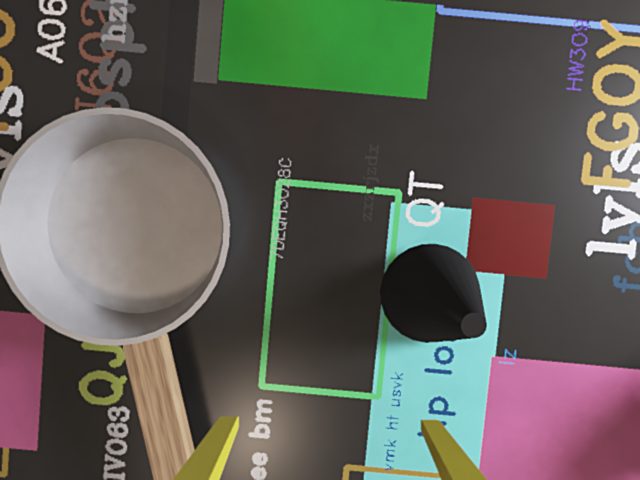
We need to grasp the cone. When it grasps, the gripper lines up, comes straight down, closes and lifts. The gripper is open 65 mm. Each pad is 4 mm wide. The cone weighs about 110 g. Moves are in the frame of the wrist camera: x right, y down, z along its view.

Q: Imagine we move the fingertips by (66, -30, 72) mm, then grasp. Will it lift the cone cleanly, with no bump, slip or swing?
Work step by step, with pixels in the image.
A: Open fingertips: (392, 308) and (519, 310)
Their height above the table: 64 mm
Way in: clear.
The fingers overlap it by 24 mm from their tips.
Width at the pads: 25 mm
Once gripped, the pads press on it about 15° from head-on.
Weight: about 110 g
Center of mass: (440, 300), 2 mm horizontally from the middle of where it's gripped
The pads can hold that.
Answer: Yes.
